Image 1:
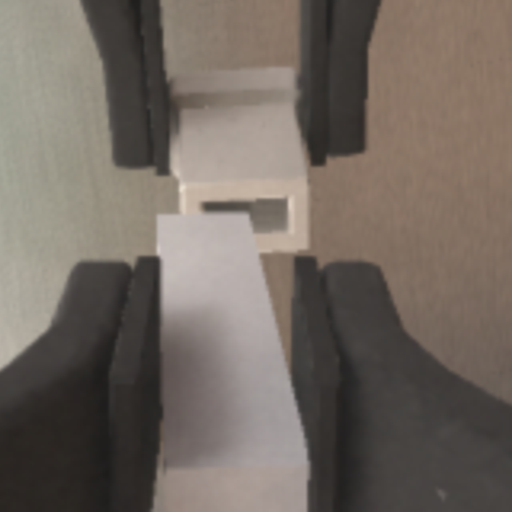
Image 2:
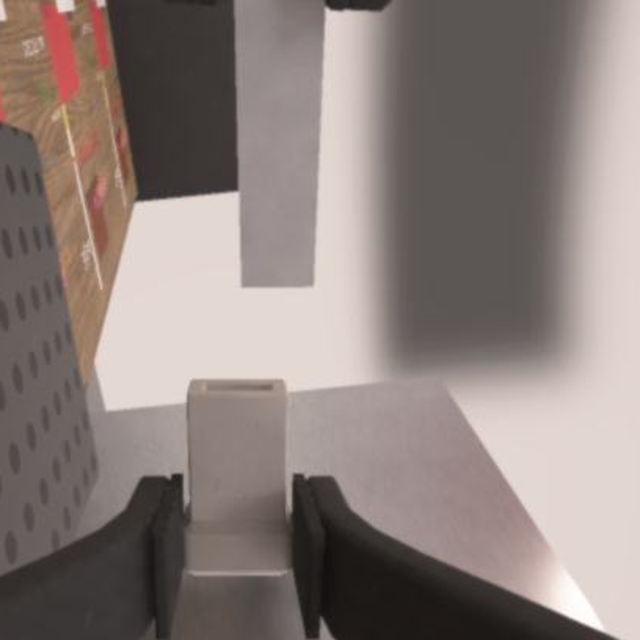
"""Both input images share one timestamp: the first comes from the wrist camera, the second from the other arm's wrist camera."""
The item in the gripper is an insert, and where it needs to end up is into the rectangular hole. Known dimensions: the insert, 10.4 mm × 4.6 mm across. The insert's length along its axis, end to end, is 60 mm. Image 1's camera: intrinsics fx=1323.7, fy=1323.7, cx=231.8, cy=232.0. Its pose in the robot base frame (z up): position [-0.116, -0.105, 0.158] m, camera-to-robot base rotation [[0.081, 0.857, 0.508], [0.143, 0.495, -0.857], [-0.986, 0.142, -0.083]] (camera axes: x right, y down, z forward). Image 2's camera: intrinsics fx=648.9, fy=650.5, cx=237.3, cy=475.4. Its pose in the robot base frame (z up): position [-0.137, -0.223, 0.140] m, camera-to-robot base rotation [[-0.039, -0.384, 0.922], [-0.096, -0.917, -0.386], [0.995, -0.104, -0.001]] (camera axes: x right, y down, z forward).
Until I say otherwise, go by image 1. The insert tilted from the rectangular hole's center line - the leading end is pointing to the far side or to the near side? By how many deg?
far side, 12°

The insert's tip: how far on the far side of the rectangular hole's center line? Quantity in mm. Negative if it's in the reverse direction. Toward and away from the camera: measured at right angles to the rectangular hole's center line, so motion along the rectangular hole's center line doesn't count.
-9

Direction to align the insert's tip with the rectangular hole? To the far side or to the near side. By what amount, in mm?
far side, 9 mm

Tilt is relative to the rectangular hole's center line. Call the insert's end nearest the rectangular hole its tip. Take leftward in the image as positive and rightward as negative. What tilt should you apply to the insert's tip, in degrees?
-2°

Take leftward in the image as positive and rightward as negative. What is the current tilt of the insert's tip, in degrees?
2°
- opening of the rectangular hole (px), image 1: (247, 218)
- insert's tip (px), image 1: (202, 232)
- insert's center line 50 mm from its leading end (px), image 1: (229, 431)
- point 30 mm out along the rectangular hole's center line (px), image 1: (262, 355)
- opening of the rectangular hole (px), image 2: (237, 386)
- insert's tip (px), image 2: (277, 282)
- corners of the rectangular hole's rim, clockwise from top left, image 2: (206, 382), (269, 382), (270, 390), (204, 390)
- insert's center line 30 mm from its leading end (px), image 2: (279, 32)
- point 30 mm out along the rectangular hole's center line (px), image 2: (237, 191)
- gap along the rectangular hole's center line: 18 mm
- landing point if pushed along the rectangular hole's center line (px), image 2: (274, 400)
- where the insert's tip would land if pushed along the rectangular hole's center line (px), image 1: (198, 161)
